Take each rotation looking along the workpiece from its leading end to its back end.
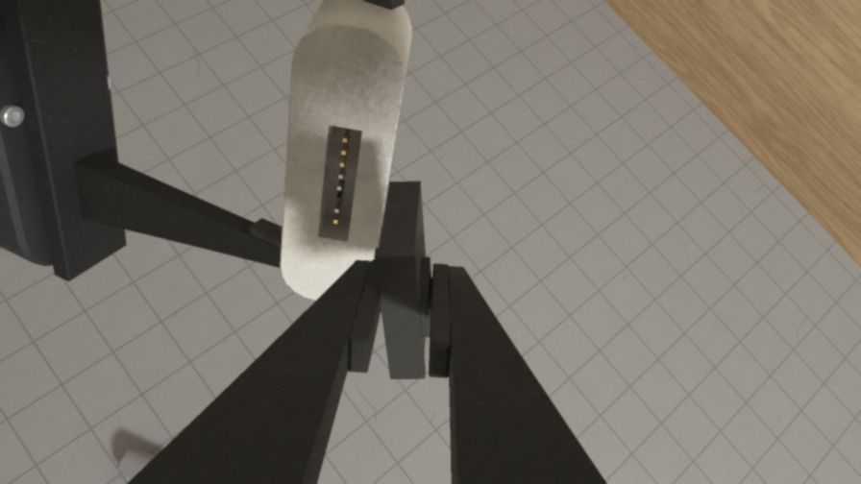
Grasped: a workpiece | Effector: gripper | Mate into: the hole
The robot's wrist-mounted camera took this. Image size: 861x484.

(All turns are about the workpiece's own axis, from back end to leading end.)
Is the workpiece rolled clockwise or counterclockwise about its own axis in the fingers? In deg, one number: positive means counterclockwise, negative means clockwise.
-6

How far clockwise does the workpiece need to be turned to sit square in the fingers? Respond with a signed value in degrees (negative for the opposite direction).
-6
